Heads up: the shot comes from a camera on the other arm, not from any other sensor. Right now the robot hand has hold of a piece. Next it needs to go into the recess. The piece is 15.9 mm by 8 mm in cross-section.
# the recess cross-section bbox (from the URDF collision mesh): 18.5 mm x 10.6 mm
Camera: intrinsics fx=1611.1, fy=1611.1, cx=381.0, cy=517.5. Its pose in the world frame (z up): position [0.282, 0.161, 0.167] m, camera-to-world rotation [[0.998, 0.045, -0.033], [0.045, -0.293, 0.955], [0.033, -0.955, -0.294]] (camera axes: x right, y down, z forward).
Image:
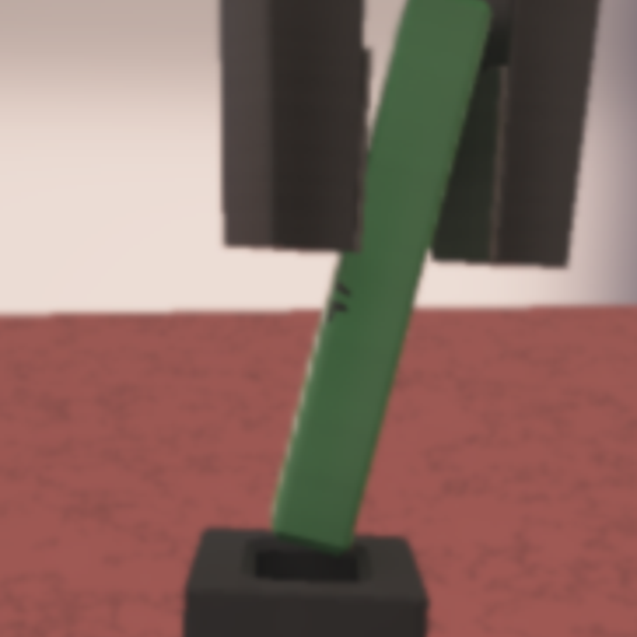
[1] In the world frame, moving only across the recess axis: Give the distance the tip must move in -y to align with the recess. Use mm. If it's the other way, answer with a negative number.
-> +2
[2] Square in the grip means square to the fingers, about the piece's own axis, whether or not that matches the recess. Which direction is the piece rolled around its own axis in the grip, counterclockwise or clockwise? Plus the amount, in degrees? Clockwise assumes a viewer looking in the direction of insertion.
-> 23.8° clockwise
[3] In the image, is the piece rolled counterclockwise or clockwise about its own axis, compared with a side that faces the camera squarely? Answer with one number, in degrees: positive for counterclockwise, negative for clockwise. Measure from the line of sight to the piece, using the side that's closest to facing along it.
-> +3.2
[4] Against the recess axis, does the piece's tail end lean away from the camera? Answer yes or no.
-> Yes
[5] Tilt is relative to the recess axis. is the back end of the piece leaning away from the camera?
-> yes
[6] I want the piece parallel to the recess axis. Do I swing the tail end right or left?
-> Left
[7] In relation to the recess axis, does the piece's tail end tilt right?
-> Yes
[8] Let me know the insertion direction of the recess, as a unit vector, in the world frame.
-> [-0.02, -0.12, -0.99]
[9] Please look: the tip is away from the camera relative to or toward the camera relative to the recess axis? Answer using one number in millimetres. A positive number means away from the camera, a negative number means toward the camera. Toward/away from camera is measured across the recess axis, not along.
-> +2
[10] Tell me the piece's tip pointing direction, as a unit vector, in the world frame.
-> [-0.22, -0.18, -0.96]
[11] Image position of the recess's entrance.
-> (306, 559)
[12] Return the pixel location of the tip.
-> (306, 536)
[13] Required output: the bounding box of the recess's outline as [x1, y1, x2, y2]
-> [252, 540, 362, 580]
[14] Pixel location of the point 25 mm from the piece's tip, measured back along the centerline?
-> (369, 296)
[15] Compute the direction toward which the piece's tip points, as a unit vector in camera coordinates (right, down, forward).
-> [-0.26, 0.96, 0.12]
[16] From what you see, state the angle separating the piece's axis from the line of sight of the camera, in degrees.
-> 82.0
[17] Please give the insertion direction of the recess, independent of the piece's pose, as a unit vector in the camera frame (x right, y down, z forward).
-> [-0.06, 0.98, 0.18]
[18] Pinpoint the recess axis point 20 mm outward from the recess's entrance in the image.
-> (317, 360)
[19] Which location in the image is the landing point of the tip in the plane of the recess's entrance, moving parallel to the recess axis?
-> (306, 554)
